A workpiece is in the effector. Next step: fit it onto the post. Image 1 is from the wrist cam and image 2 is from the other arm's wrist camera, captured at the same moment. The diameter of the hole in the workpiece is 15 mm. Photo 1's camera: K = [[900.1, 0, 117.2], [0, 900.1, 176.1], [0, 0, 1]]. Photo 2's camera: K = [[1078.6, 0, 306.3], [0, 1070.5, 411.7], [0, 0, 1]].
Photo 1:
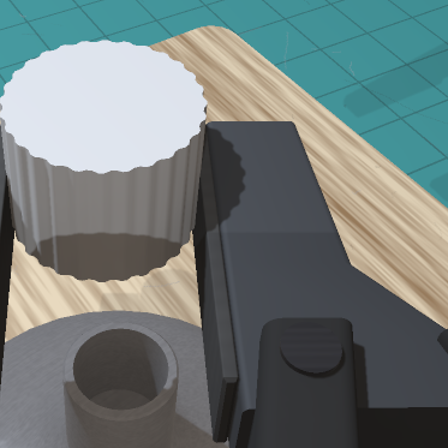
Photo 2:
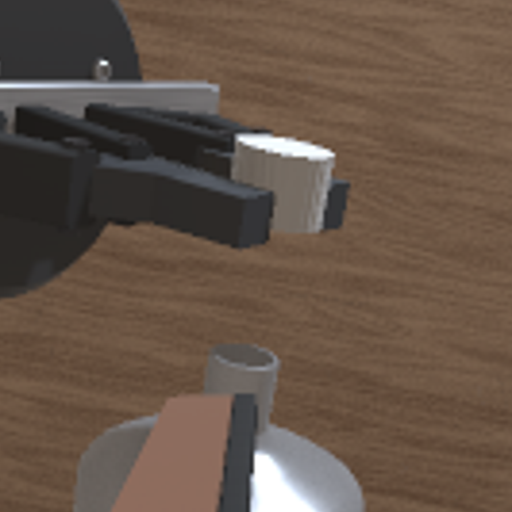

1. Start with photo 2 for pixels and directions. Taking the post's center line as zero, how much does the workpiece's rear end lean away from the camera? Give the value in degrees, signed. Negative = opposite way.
0.0

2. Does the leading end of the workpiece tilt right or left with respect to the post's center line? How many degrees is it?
0.0°

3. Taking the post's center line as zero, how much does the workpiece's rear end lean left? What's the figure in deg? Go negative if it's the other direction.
0.0
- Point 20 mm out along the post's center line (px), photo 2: (260, 260)
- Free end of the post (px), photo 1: (120, 367)
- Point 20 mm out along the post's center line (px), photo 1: (122, 261)
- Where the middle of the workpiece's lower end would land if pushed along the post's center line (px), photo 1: (104, 367)
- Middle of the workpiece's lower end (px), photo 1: (103, 210)

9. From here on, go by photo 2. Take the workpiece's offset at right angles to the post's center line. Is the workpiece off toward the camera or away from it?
away
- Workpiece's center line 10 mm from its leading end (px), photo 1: (103, 136)
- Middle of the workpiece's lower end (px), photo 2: (273, 219)
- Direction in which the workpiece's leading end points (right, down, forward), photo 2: [-0.18, 0.91, 0.38]
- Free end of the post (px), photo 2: (244, 355)
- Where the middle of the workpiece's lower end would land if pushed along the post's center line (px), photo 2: (250, 353)
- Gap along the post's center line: 28 mm
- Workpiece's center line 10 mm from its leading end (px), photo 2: (281, 168)
